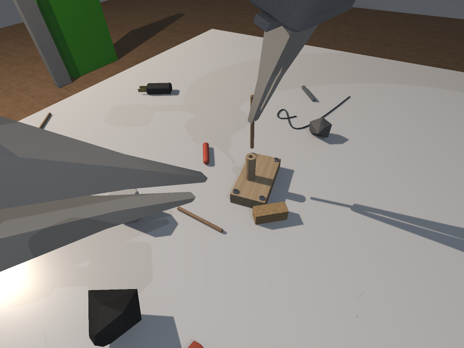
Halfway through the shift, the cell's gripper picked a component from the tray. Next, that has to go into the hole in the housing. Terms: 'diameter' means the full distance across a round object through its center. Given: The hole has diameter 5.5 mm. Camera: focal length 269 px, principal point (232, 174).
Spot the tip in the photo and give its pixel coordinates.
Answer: (252, 147)

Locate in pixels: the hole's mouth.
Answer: (250, 156)

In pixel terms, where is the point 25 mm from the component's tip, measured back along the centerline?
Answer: (252, 129)

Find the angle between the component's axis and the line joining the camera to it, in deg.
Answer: 54

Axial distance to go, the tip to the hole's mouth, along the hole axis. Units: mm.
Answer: 9.6 mm

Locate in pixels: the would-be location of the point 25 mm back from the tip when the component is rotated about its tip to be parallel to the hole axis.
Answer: (252, 130)

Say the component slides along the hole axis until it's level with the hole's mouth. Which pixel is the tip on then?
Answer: (251, 154)

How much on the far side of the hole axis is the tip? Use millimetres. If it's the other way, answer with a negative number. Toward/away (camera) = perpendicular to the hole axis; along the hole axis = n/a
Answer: +4.6

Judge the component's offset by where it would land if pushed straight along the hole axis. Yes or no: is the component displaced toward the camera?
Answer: No

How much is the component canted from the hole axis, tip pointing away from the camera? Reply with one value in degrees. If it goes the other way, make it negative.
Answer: -3

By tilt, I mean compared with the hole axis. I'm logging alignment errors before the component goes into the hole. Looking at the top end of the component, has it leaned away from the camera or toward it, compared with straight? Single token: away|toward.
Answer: away
